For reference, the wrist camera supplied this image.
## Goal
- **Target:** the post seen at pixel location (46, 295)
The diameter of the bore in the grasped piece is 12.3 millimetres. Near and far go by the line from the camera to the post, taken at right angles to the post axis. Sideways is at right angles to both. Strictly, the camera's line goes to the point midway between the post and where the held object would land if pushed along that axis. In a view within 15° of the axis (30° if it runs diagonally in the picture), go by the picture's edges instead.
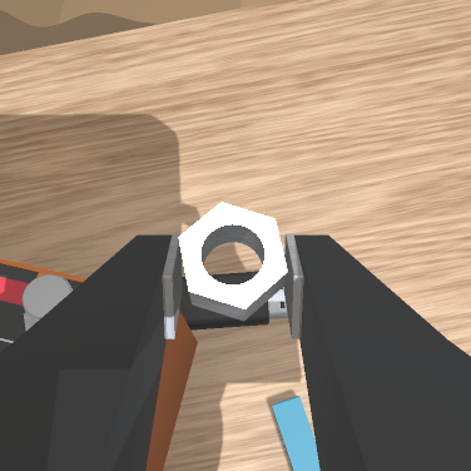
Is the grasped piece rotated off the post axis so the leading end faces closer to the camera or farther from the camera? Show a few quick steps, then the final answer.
If it were straight, the grasped piece would be seen about 27° from end-on
It's seen about 17° from end-on
Its rear end leans 27 - 17 = 10° closer to the camera, so its leading end points farther from the camera
Final answer: Farther
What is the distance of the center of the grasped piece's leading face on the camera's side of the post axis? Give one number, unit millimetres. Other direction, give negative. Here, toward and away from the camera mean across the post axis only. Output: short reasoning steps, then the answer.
Leading end at [232, 270], post at [46, 295]
Gap along the axis ≈ 19.3 mm
Pushed straight on, it lands at [234, 308]
Its miss has a component of 71.5 px closer to the camera
Scale that way ≈ 3.87 px/mm
Offset = 71.5 / 3.87 = 18.5 mm
Final answer: 18.5
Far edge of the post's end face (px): [40, 275]
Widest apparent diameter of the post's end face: 51 px
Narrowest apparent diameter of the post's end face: 43 px
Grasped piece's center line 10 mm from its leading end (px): [232, 254]
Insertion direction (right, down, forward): [0.00, 0.45, 0.90]
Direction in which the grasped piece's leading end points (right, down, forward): [-0.02, 0.29, 0.96]
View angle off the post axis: 30°
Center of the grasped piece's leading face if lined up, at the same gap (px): [22, 256]
